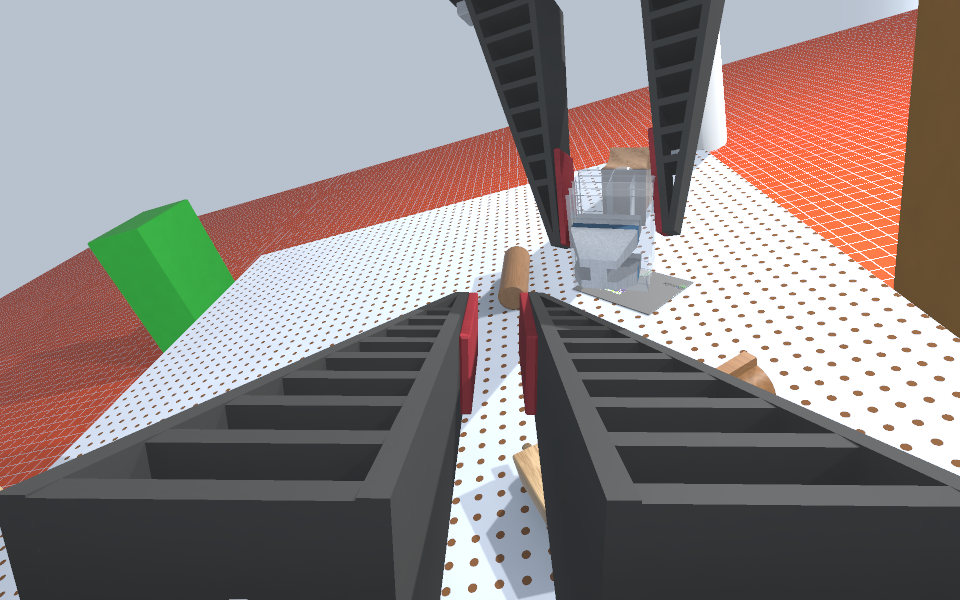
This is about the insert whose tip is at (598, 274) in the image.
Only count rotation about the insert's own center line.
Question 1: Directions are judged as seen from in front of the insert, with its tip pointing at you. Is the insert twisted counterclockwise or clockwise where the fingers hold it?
Clockwise
